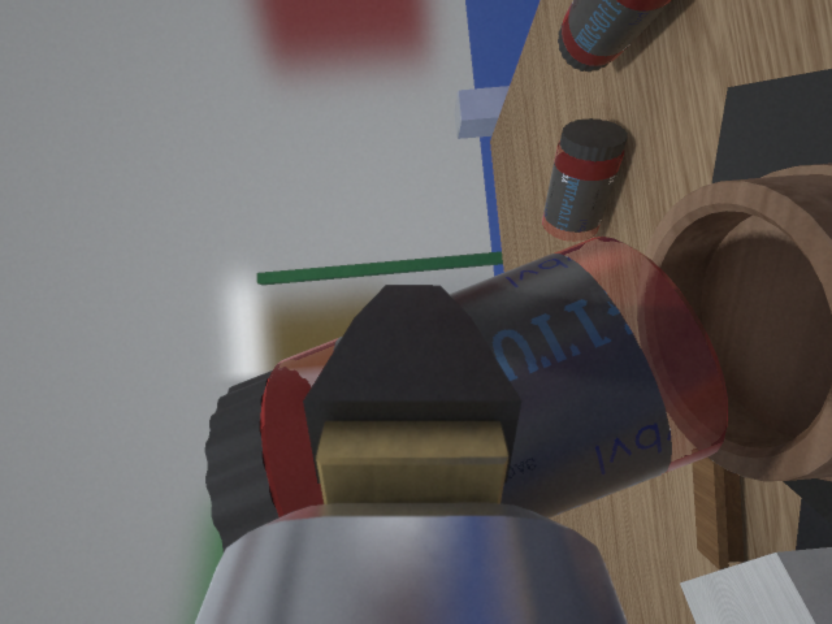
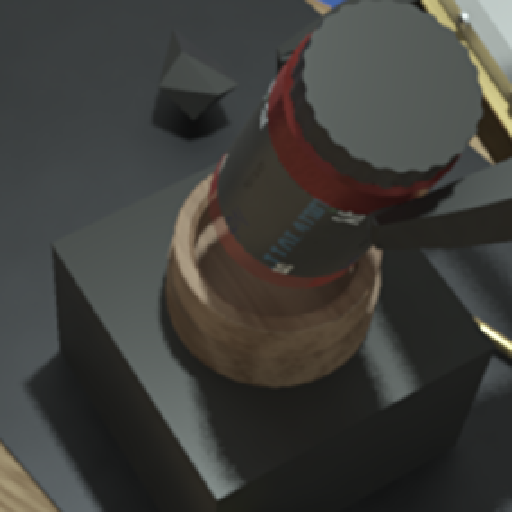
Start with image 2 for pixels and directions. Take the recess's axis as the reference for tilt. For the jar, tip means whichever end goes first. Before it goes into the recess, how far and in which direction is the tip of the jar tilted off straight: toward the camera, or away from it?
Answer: 9° away from the camera

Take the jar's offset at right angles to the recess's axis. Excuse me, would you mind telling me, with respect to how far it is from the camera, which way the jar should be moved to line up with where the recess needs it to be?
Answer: Nearer the camera

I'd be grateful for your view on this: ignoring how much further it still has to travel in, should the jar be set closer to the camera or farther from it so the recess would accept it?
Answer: closer

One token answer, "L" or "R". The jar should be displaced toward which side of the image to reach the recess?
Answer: L

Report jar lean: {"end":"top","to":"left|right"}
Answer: {"end":"top","to":"right"}

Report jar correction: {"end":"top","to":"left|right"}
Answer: {"end":"top","to":"left"}
